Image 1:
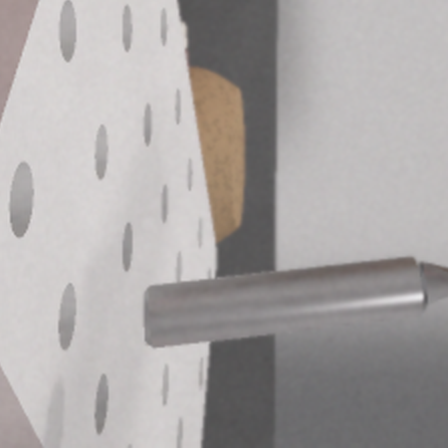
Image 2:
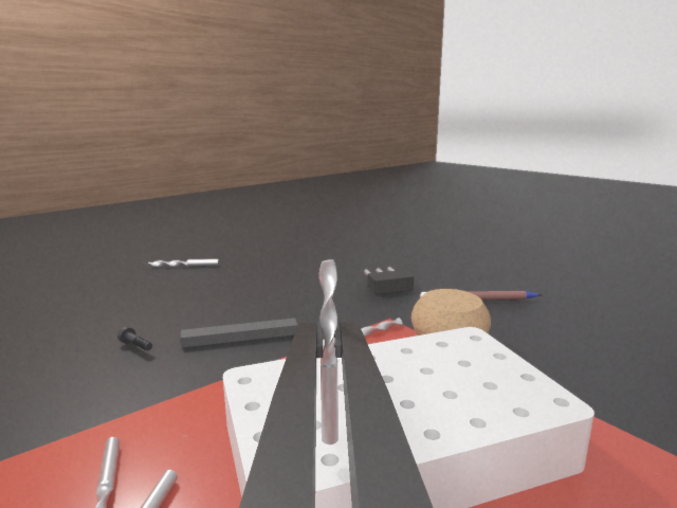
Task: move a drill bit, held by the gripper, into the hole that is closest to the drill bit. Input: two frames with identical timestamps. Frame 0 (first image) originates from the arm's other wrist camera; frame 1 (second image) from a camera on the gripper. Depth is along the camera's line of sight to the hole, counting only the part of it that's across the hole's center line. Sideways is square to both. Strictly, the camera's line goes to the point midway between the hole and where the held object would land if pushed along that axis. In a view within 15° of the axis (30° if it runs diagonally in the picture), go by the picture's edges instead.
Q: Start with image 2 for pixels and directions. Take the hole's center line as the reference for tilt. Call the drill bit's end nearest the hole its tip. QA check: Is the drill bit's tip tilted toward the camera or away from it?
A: The tip is tilted 8.4° toward the camera.
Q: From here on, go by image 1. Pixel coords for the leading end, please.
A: [145, 317]
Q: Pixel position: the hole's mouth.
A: [67, 316]
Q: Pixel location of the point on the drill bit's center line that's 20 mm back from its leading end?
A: [323, 296]
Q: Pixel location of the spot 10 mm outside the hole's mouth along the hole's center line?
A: [157, 315]
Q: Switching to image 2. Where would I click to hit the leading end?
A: [330, 441]
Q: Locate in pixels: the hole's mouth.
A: [329, 459]
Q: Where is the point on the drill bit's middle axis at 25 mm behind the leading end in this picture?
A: [329, 379]
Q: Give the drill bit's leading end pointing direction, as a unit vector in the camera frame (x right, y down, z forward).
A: [0.01, 0.99, 0.16]
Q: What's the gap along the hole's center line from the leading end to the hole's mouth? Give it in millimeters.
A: 8.7 mm
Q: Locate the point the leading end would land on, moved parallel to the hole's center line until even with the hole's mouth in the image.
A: [330, 459]
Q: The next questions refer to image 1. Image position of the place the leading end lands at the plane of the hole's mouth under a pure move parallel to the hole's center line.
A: [67, 317]
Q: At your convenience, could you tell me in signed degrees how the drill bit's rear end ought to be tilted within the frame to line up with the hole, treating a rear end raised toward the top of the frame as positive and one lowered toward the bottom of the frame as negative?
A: -5.9°
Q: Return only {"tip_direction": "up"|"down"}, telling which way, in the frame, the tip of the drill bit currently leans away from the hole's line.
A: {"tip_direction": "down"}
